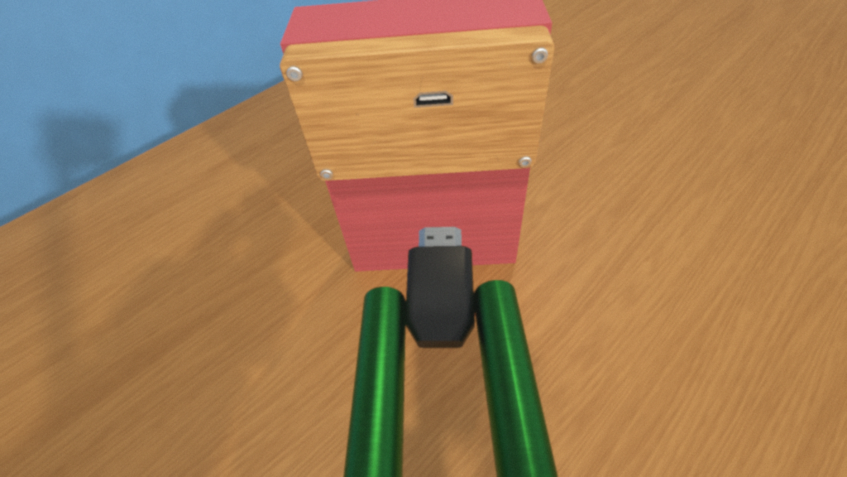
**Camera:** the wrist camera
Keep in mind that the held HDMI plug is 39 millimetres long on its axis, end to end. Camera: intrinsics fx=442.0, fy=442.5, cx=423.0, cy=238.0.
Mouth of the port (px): (433, 99)
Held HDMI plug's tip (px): (440, 230)
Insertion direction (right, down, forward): [-0.01, -0.77, 0.64]
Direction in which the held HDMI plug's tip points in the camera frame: [0.02, -0.85, 0.53]
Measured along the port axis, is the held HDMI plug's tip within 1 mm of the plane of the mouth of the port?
No
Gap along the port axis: 63.9 mm
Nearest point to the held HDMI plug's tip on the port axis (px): (438, 213)
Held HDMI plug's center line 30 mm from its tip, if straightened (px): (444, 308)
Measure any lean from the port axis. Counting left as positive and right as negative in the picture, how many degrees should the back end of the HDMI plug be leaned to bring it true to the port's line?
-2°
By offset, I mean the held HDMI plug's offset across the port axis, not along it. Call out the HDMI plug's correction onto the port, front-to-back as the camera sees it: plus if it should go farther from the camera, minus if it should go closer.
-8.3 mm
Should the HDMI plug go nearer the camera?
Yes
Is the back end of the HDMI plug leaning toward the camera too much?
No
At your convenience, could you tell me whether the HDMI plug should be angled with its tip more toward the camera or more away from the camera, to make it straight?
Away
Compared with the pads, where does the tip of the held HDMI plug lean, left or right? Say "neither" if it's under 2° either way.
Right
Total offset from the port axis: 8.3 mm
